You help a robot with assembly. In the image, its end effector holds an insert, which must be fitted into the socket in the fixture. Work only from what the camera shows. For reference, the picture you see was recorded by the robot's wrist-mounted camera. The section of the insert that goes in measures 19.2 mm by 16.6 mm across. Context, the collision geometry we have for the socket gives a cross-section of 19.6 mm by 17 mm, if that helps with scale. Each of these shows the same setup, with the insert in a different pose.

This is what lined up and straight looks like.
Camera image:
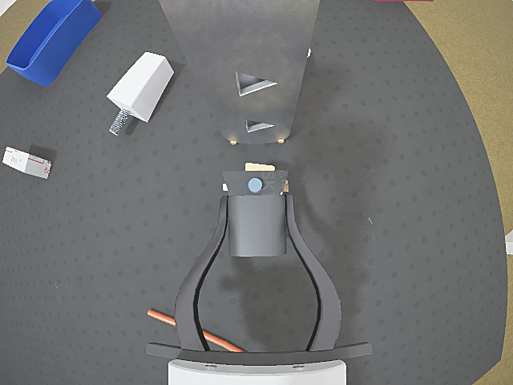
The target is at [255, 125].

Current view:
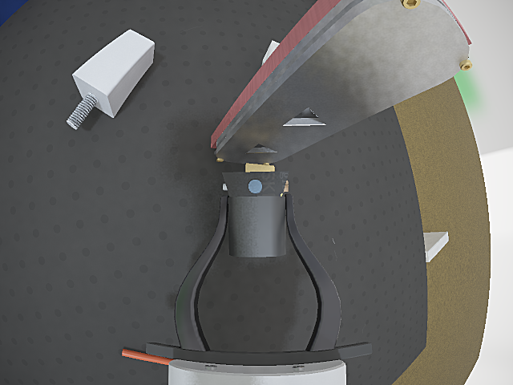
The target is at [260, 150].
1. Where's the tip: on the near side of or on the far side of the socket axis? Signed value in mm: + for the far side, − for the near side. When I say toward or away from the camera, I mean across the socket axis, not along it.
-0.5
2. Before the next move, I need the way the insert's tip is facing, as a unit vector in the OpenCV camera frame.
[-0.02, -1.00, 0.10]

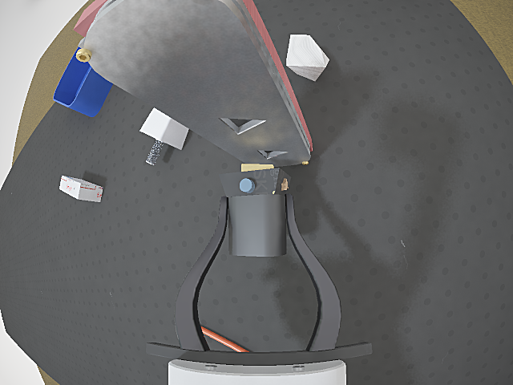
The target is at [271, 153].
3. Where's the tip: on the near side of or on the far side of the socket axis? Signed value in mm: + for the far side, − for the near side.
-3.4
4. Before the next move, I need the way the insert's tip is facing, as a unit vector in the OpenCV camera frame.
[-0.02, -0.99, 0.15]

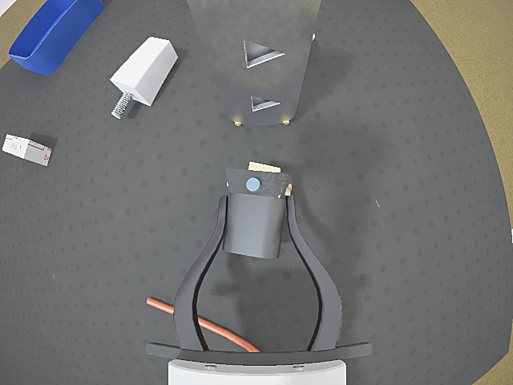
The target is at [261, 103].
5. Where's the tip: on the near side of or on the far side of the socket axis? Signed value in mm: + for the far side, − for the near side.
6.4
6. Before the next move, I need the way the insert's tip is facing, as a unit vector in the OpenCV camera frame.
[0.13, -0.98, 0.14]

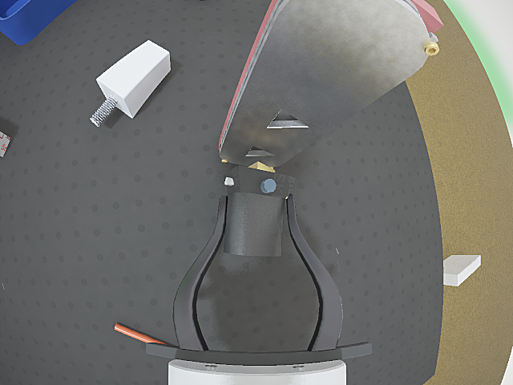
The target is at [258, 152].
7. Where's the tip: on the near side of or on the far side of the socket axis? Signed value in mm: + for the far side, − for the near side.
-5.8
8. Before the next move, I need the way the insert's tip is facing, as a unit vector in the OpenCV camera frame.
[0.08, -0.98, 0.19]

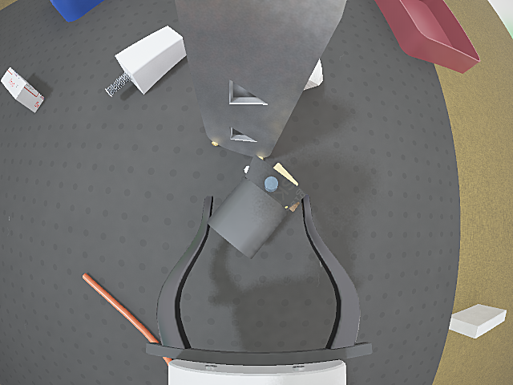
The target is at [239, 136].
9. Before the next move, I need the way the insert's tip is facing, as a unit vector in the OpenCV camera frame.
[0.62, -0.75, 0.21]

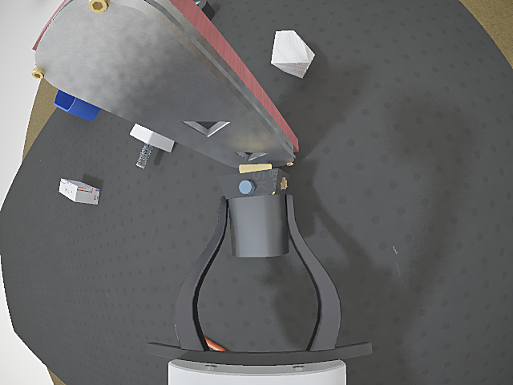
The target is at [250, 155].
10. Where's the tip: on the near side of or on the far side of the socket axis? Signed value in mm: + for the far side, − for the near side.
0.9
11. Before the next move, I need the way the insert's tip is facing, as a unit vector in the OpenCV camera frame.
[-0.08, -0.99, 0.11]

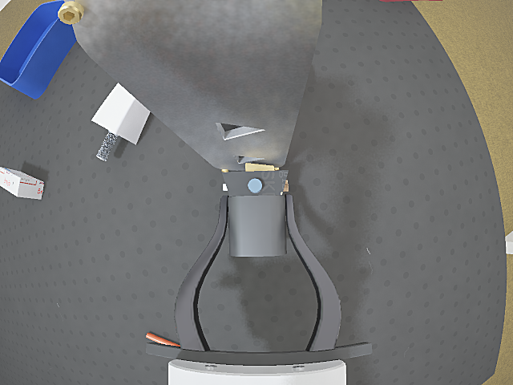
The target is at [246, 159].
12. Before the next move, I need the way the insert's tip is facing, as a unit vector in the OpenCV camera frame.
[-0.03, -0.99, 0.13]
